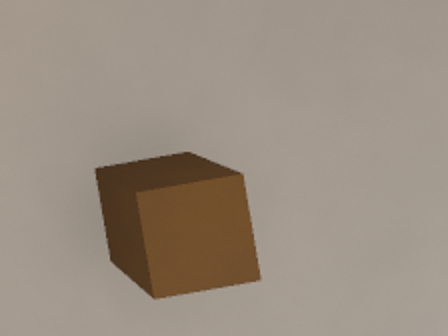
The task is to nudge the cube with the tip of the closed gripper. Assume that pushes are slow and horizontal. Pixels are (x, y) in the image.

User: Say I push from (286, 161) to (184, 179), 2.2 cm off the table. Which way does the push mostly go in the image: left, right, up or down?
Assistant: left

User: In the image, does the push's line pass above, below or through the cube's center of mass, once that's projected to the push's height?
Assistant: Above it

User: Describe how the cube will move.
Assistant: It slides, and turns counterclockwise by about 35° (seen from above).
